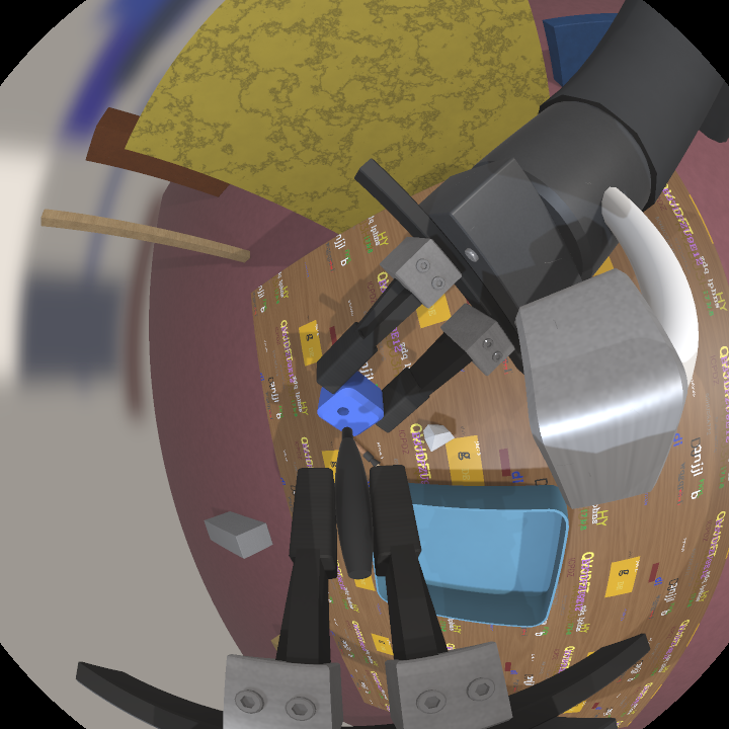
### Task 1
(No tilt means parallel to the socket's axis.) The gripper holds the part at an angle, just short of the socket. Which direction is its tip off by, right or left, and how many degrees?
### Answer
Left, 4 degrees
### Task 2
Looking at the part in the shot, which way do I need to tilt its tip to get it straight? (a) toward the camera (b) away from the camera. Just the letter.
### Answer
a
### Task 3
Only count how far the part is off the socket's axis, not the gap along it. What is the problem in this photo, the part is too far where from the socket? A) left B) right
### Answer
B
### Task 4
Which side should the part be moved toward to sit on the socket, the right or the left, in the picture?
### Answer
left
